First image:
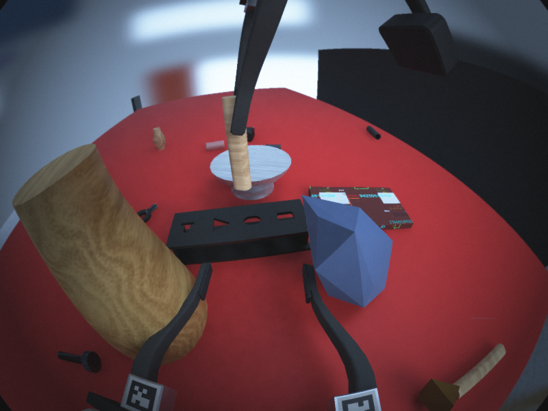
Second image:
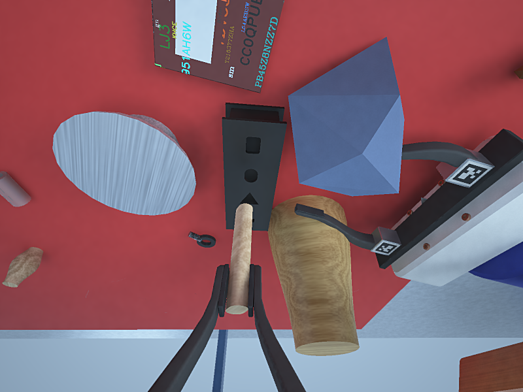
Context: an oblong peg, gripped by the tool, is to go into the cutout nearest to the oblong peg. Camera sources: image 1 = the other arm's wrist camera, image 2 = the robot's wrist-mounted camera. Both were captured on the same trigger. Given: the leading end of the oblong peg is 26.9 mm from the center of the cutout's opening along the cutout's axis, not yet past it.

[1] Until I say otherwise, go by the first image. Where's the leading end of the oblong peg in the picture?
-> (242, 186)
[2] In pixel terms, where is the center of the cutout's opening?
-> (252, 220)
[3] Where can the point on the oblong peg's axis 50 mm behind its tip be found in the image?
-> (233, 108)
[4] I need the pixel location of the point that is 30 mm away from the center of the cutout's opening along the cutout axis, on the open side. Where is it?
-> (248, 184)
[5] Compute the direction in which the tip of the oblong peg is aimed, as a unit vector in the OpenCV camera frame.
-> [0.03, 0.79, 0.61]
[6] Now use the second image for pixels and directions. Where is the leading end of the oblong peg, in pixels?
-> (244, 209)
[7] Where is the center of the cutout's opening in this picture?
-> (251, 175)
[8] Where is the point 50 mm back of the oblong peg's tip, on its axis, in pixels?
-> (238, 294)
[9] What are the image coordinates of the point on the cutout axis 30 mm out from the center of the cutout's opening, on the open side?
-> (249, 209)
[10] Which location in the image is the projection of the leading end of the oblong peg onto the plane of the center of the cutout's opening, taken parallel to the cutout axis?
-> (246, 179)
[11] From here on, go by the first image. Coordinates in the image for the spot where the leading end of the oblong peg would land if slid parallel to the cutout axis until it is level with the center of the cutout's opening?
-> (246, 217)
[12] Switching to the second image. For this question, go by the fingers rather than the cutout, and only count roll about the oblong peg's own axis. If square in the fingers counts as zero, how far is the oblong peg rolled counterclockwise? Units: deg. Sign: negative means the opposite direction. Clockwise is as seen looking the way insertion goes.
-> -29
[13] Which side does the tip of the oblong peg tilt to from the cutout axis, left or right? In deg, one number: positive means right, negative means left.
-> 0
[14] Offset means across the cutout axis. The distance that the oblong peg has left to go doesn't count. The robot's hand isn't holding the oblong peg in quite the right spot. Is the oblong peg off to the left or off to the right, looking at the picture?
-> It's off to the left.
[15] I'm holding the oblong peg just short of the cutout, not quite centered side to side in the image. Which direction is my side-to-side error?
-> Leftward.
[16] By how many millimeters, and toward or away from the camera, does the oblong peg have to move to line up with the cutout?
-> 3.8 mm toward the camera.
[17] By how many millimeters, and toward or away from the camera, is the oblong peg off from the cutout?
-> 3.8 mm away from the camera.
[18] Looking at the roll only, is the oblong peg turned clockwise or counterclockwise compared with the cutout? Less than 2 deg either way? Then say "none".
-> clockwise
